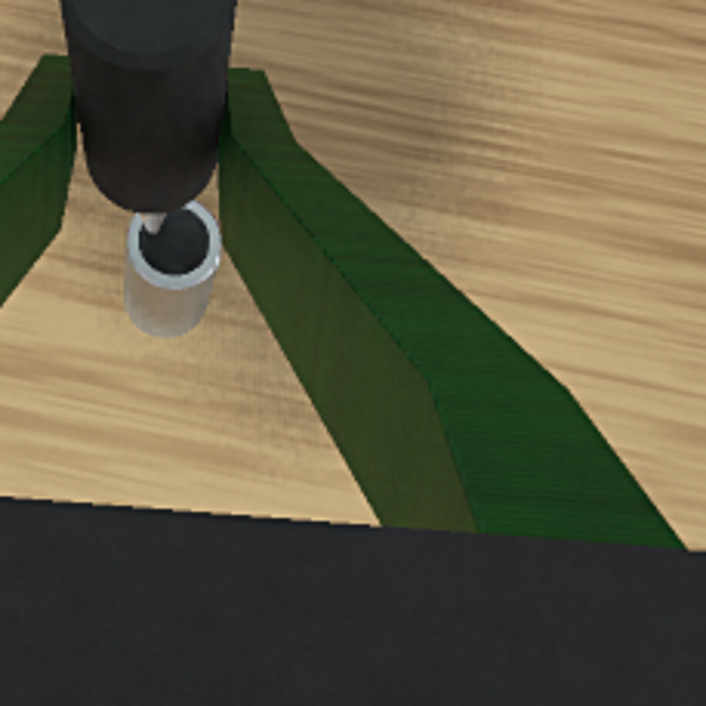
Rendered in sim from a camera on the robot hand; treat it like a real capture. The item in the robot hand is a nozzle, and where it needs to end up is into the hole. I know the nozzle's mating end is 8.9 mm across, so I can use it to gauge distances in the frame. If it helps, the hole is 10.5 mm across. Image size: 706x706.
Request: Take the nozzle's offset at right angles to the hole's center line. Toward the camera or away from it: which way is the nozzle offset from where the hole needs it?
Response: Toward
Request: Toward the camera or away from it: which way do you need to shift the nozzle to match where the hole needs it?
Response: Away
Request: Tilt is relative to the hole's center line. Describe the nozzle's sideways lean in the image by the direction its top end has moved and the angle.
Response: Left, 1.8°
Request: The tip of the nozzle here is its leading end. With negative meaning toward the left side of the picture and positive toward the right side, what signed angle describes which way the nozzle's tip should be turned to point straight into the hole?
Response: -1.8°
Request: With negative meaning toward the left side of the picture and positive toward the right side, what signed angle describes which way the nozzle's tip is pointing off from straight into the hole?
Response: +1.8°
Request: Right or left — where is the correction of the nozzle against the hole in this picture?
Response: Right
